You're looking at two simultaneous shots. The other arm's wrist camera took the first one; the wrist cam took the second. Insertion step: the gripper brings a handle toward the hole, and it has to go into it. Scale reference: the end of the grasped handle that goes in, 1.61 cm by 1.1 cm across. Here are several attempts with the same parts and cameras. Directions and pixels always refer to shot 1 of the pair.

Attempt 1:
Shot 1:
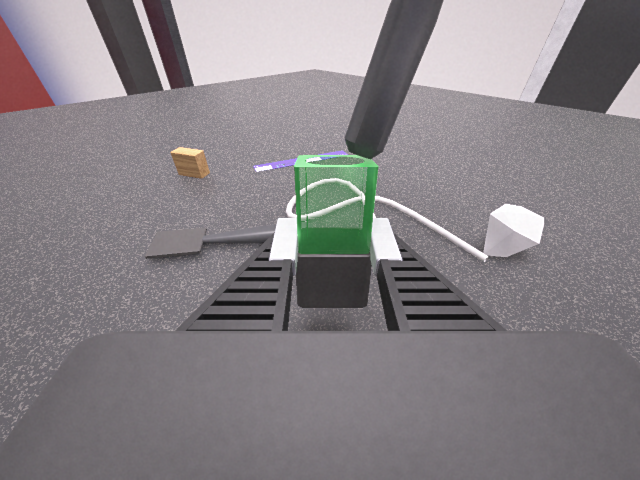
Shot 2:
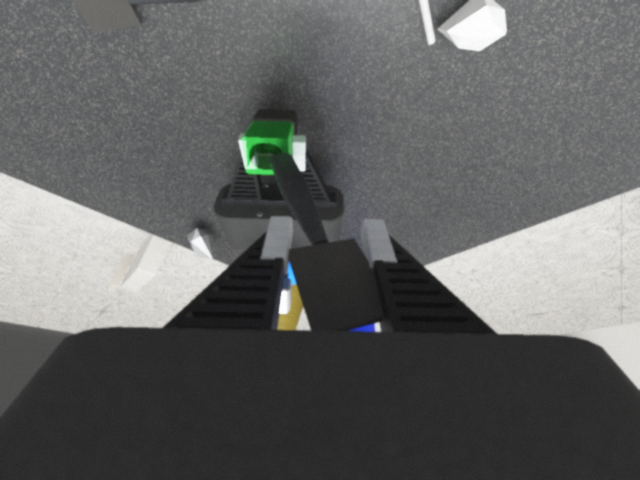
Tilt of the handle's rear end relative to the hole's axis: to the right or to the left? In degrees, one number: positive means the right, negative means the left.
18
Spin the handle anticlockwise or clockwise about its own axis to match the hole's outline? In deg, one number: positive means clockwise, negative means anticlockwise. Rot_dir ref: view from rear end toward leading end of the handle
-1
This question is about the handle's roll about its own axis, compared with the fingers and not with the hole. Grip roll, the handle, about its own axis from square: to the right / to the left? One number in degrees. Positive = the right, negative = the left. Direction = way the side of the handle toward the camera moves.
-1
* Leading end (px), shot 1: (359, 155)

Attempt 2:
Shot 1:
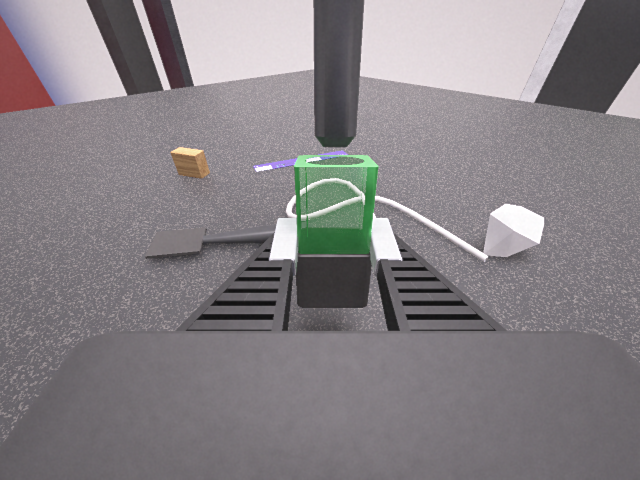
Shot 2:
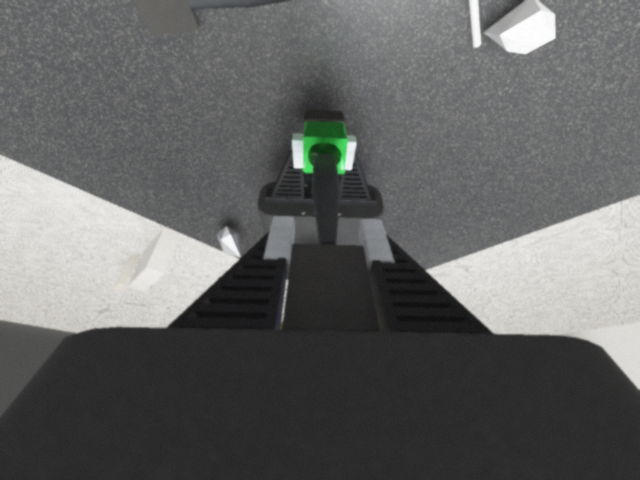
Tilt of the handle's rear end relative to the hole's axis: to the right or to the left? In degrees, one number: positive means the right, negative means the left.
0
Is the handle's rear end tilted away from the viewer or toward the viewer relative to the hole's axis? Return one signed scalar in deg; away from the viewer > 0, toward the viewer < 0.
0
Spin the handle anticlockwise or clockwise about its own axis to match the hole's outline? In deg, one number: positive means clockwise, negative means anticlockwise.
0
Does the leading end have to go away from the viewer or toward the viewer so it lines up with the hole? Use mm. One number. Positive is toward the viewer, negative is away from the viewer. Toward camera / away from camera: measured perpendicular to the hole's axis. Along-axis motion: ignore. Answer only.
0
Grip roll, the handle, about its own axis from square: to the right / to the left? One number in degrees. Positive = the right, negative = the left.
0
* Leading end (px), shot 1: (335, 146)

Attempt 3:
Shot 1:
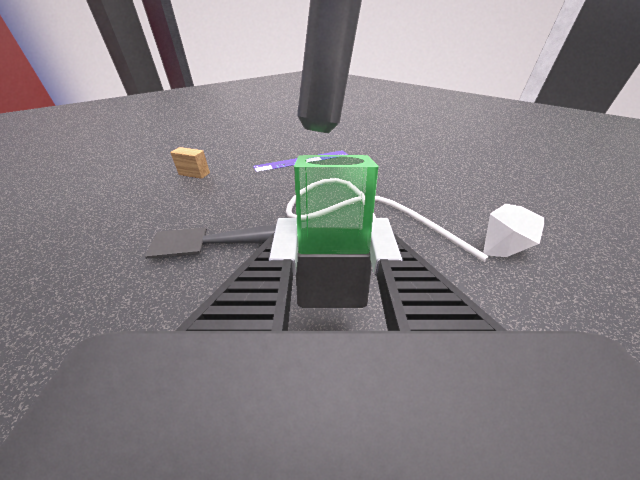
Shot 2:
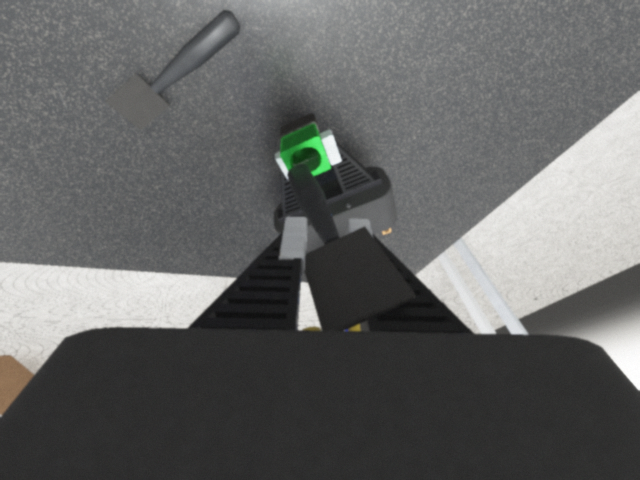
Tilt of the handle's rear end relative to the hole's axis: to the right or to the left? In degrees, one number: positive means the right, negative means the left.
9
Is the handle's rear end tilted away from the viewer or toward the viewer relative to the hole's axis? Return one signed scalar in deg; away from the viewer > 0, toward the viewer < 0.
0
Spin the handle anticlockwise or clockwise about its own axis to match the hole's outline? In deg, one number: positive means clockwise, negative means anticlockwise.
-1
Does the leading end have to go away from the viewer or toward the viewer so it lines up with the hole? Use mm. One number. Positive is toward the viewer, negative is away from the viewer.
0
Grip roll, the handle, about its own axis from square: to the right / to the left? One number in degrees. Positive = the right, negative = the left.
23
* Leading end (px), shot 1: (316, 130)

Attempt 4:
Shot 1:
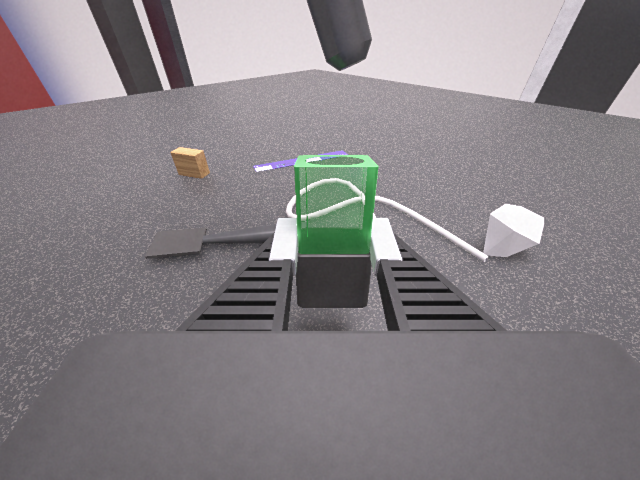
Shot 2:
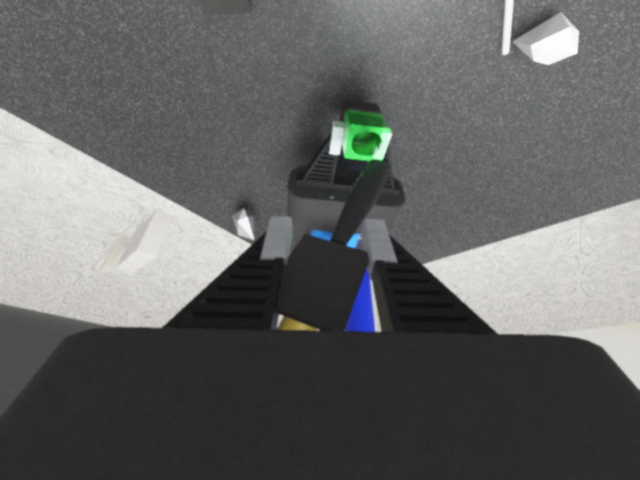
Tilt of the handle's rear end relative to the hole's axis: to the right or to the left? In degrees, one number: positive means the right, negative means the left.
-22
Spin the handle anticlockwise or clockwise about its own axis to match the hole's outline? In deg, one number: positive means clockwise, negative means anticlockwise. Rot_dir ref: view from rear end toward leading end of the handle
4
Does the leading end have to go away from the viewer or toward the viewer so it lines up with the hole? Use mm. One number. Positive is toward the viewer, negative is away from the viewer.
-1
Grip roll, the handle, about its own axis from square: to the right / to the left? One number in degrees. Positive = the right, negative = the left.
0
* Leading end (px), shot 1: (352, 64)

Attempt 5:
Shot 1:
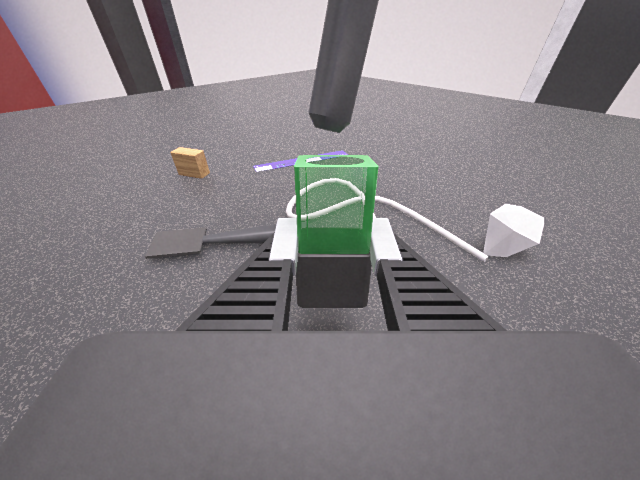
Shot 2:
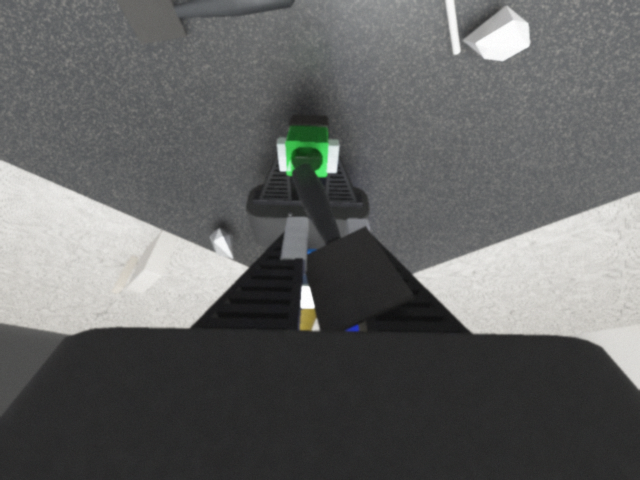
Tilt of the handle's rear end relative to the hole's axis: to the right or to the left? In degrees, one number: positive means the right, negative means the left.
12
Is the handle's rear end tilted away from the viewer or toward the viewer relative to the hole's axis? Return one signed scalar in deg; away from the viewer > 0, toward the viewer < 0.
6
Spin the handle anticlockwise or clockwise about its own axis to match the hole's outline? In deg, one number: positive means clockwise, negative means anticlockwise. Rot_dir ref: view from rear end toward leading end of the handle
25
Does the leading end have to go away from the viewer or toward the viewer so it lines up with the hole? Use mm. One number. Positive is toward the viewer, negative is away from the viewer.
-4
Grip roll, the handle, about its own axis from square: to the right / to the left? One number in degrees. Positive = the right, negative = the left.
25
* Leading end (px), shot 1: (327, 130)
